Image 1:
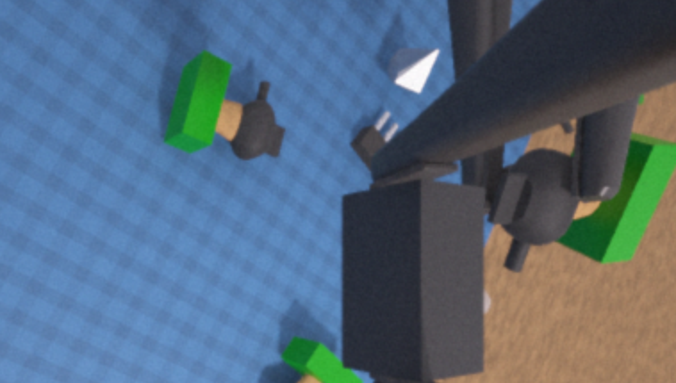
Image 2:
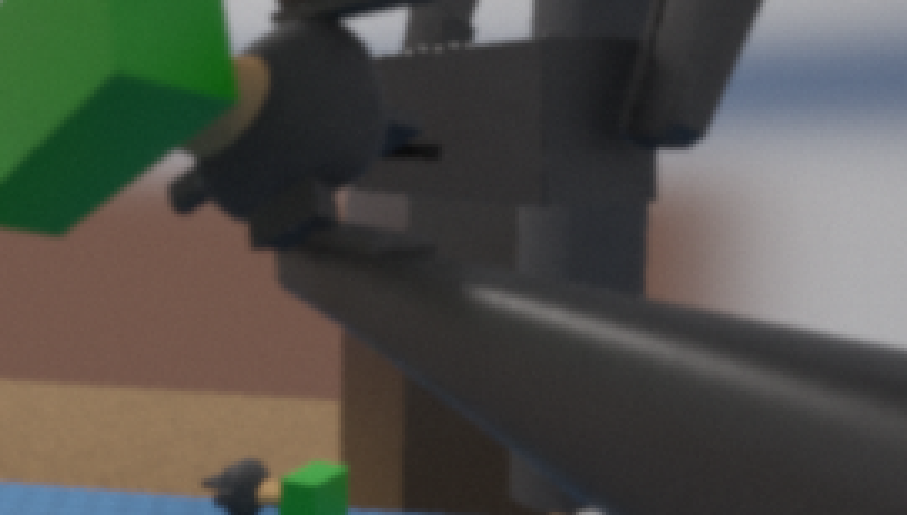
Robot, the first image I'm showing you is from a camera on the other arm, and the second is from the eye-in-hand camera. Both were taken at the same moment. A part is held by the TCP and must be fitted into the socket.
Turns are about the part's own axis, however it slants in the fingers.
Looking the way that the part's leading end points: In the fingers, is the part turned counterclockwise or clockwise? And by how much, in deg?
counterclockwise, 26°

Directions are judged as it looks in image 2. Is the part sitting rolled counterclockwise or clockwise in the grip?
counterclockwise

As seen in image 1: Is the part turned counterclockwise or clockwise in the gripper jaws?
clockwise

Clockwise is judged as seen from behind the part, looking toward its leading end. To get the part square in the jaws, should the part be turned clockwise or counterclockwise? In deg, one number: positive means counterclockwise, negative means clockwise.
-26
